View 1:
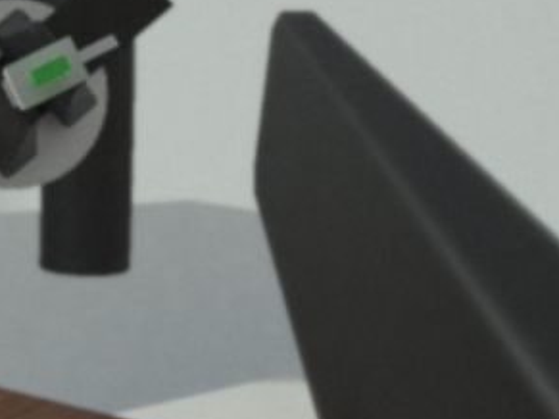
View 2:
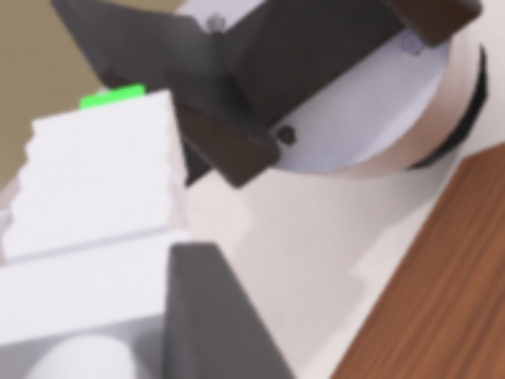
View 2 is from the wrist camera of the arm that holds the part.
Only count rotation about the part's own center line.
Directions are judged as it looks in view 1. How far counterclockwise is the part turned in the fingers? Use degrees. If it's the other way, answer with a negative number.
-14
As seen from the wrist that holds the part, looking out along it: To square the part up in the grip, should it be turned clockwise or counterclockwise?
clockwise
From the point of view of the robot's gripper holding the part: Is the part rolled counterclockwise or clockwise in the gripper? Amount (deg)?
14° counterclockwise
